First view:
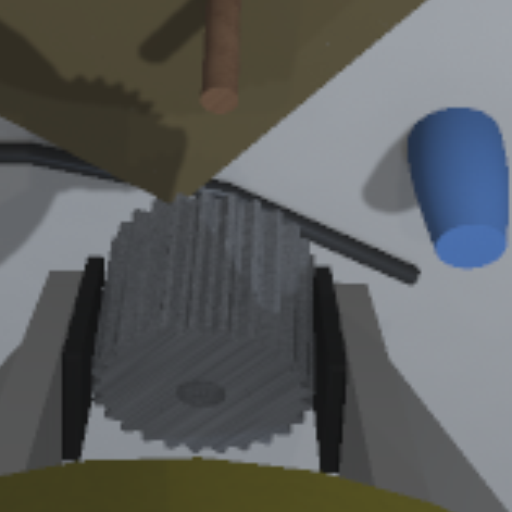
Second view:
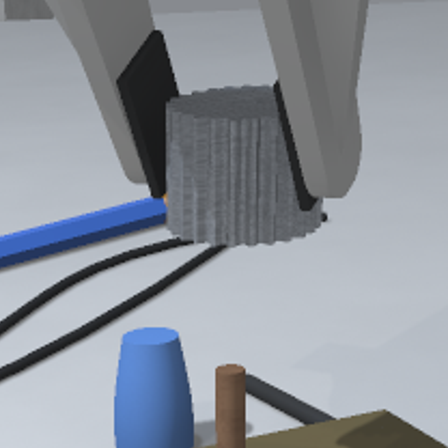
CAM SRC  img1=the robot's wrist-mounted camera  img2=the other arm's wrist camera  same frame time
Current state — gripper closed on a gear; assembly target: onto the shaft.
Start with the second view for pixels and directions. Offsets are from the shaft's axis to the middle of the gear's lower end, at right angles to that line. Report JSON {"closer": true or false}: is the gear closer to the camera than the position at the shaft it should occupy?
{"closer": false}
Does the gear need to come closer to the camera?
Yes.
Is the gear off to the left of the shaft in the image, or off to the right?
It's off to the right.
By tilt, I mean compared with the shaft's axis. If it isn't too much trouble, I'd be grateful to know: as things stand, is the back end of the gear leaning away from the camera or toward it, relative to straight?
Toward
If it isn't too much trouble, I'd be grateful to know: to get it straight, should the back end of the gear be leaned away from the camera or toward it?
Away
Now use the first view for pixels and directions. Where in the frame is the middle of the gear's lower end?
(212, 259)
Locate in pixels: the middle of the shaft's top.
(219, 100)
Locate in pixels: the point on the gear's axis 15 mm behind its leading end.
(204, 352)
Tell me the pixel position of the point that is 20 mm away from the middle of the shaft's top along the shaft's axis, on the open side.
(215, 202)
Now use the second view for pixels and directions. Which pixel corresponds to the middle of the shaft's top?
(229, 369)
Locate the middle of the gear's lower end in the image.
(243, 224)
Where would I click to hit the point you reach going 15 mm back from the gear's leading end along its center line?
(245, 138)
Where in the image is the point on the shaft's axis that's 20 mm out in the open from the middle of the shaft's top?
(229, 263)
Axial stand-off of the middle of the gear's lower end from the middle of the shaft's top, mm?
25.6 mm
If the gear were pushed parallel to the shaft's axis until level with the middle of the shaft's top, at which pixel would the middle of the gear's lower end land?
(244, 360)
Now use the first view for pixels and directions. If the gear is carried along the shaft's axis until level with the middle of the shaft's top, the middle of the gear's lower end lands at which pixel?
(217, 125)
